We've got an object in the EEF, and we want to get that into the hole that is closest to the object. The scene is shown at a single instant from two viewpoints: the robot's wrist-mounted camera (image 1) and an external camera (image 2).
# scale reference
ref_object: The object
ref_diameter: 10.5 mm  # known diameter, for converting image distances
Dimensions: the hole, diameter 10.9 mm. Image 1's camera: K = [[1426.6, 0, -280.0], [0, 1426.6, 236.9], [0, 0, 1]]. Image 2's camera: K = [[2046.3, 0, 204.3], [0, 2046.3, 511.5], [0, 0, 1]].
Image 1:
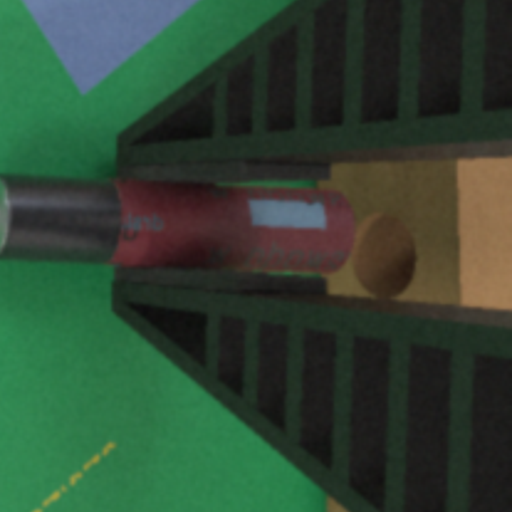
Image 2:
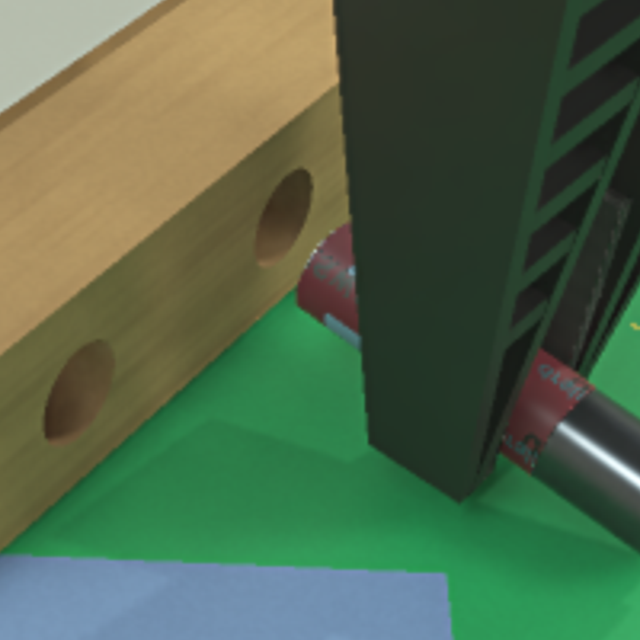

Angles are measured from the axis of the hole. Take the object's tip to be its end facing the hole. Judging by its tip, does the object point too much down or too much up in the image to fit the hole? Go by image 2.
up

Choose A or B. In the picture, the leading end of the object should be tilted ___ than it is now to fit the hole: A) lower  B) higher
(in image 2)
A

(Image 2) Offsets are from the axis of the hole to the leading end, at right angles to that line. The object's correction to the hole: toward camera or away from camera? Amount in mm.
Away from camera, 2.4 mm.

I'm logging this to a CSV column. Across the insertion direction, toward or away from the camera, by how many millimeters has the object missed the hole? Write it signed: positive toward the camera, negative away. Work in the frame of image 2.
2.4

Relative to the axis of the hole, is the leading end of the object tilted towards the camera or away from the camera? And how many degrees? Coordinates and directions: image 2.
towards, 2°

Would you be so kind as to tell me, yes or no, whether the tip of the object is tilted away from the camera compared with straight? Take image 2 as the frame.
No
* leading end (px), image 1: (332, 232)
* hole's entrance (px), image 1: (382, 255)
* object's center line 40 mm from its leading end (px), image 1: (25, 217)
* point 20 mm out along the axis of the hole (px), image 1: (249, 265)
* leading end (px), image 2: (326, 263)
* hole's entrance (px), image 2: (284, 218)
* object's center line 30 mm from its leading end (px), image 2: (565, 433)
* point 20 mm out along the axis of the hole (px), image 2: (452, 293)
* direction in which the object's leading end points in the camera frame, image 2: [-0.75, -0.58, 0.32]
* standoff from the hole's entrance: 7.4 mm
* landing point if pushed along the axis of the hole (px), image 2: (265, 235)
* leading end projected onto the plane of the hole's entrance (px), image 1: (380, 228)
